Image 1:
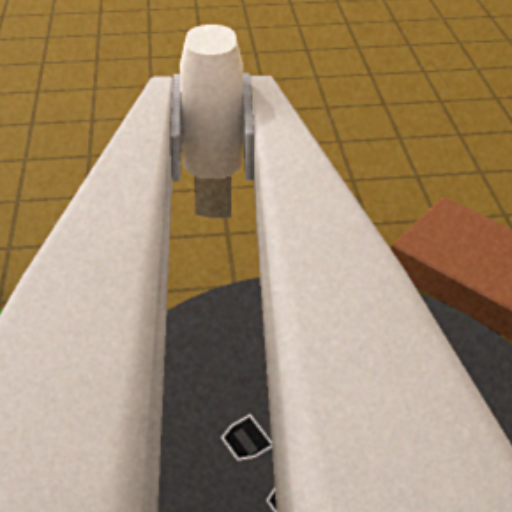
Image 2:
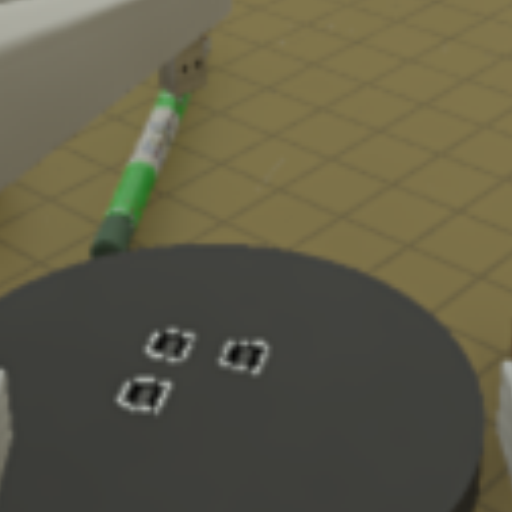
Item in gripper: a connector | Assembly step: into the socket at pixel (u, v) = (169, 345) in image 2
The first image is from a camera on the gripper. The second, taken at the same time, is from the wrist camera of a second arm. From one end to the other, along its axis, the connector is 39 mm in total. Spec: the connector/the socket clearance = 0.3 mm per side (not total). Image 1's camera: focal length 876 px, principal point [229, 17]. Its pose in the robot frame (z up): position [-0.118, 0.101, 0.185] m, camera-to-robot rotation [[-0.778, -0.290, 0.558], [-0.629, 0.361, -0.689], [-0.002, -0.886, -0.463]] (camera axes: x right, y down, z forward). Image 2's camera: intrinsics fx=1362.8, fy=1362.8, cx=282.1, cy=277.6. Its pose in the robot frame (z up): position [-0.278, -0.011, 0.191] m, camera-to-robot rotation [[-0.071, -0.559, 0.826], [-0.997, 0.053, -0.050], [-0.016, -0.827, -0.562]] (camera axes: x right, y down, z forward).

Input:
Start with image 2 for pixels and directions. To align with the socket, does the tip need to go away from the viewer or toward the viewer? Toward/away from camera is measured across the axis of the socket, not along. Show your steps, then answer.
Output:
Image 2: tip at [180, 86], socket at [169, 345]
Image 1: tip at [213, 205], socket at [245, 439]
Let g be the gap along the axis, d the offset away from image 2's camera, and s the offset to the right in image 2
s ≈ 6.1 mm
In image 2 it looks 51.8 mm out along the axis: 0.8 g + 0.6 d - 0.01 s = 51.8
In image 1 it looks -7.2 mm across the axis (right is positive): -0.81 d + 0.58 s = -7.2
Solving: g = 54.9 mm, d = 13.3 mm
Answer: Toward

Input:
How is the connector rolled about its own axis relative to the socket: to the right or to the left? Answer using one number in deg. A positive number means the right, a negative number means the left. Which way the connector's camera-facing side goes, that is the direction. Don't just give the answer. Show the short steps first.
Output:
Across its tip, its midline runs from [165, 93] to [195, 80]
Matched to the socket, that would run from [174, 95] to [186, 78]
So it's rolled about 31° to the left
Answer: -31

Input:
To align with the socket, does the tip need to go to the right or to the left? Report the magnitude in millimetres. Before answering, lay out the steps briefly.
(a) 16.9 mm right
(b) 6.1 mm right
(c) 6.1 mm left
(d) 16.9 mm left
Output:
Tip at [180, 86], socket at [169, 345]
Gap along the axis ≈ 54.9 mm
Pushed straight in, it lands at [194, 308]
Its miss has a component of 27.6 px to the right
Scale that way ≈ 4.54 px/mm
Offset = 27.6 / 4.54 = 6.1 mm
Answer: c

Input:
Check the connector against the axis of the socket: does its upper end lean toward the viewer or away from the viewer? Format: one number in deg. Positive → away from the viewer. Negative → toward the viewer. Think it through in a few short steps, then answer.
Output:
If it were straight, the connector would be seen about 64° from end-on
It's seen about 64° from end-on
Its upper end leans 64 - 64 = 0°
Answer: 0
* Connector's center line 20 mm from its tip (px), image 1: [212, 124]
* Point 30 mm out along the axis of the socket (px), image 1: [246, 342]
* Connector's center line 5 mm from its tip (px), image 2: [179, 64]
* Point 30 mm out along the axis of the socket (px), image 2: [160, 227]
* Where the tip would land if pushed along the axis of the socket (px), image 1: [215, 390]
